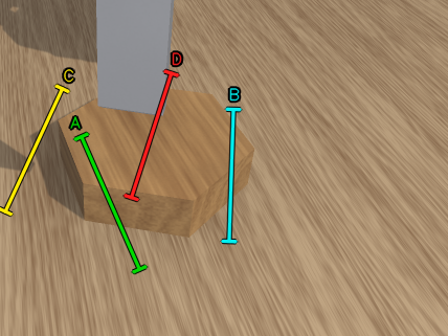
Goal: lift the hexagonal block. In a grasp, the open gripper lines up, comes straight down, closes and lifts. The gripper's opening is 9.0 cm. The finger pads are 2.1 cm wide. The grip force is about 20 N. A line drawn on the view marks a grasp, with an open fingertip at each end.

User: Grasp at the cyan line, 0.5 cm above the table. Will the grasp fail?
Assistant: Yes.
